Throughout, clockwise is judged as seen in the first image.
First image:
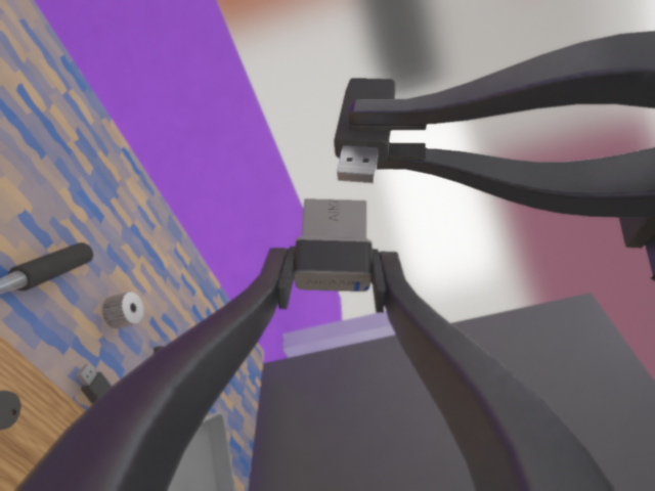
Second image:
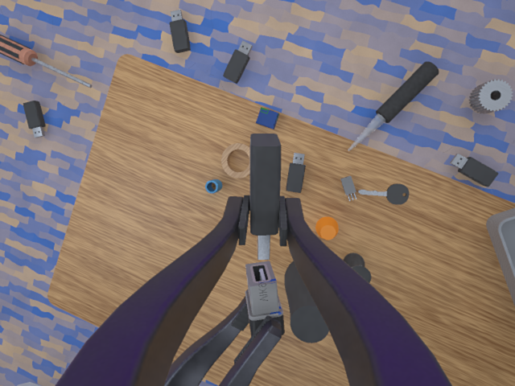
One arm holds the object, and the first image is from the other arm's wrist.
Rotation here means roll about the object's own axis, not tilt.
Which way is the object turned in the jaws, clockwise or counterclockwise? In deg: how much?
Clockwise, 4.1 degrees
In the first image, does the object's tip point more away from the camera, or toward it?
Toward
